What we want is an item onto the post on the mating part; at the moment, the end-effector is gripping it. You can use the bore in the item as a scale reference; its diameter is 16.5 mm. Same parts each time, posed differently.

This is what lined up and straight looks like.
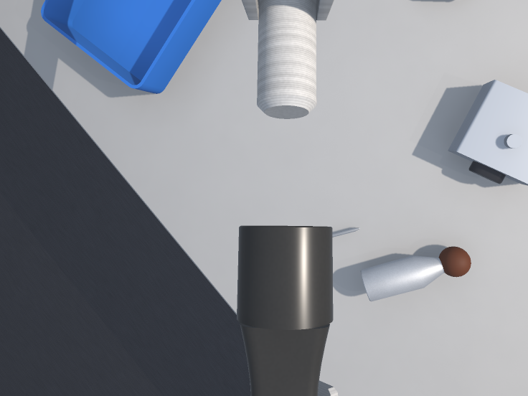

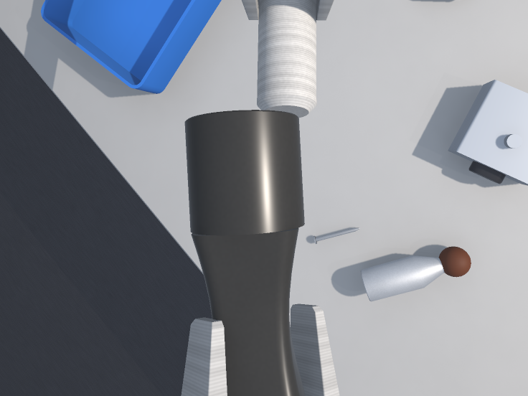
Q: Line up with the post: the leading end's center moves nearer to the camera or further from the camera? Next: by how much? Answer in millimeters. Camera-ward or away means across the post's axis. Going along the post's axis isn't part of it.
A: Further, 20 mm
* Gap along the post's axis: 8 mm

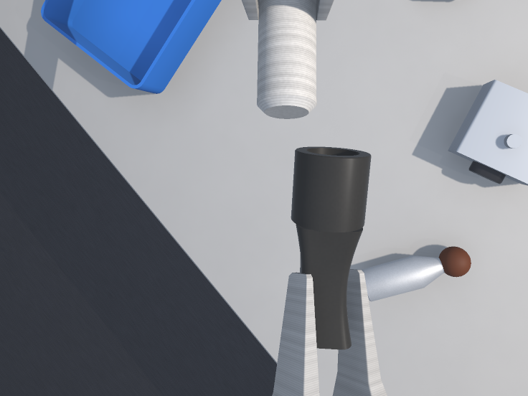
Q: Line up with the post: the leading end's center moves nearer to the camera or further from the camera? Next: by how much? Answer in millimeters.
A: Nearer, 20 mm
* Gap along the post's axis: 6 mm

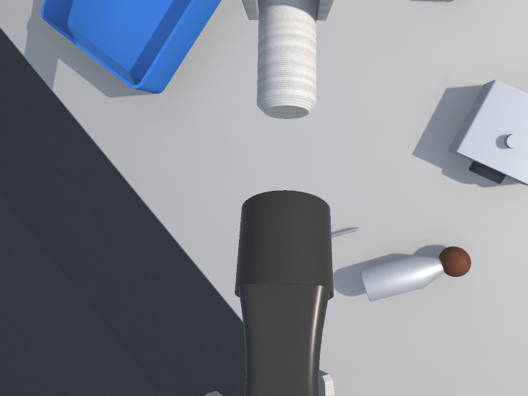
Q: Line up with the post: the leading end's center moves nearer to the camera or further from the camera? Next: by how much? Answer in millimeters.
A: Nearer, 5 mm
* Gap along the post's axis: 25 mm

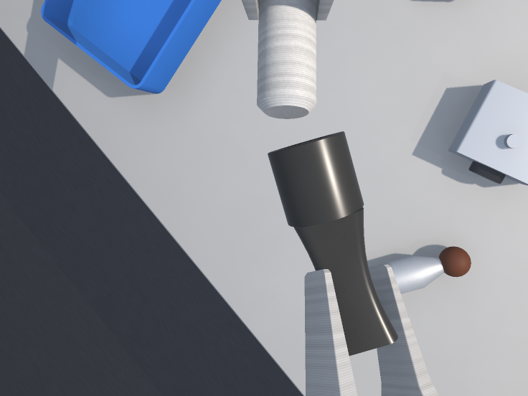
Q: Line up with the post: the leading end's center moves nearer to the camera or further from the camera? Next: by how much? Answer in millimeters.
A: Nearer, 13 mm
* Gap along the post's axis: 5 mm

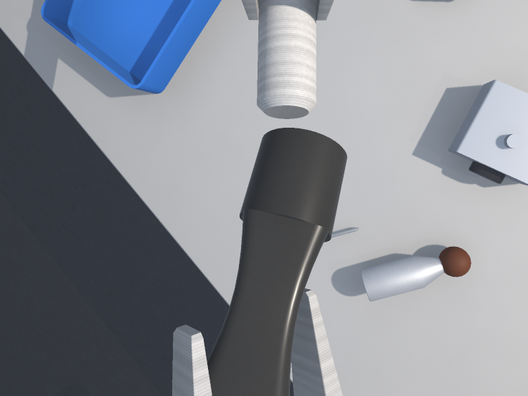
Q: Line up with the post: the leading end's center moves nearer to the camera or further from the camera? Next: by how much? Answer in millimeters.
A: Nearer, 4 mm
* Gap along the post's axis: 9 mm

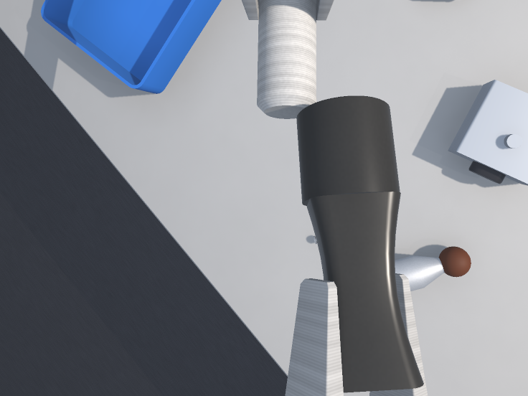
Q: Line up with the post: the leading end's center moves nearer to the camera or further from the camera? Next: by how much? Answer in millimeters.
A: Further, 2 mm
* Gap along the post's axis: 1 mm

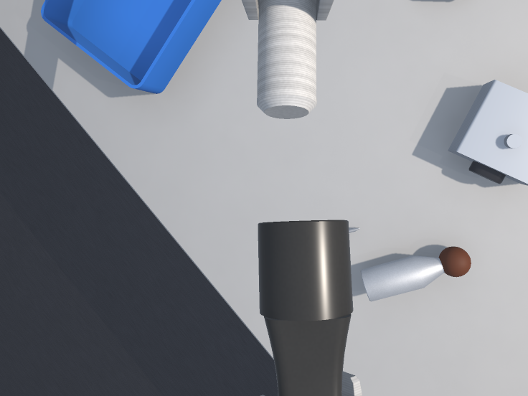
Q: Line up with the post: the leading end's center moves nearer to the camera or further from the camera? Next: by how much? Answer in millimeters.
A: Nearer, 3 mm
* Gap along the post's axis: 28 mm
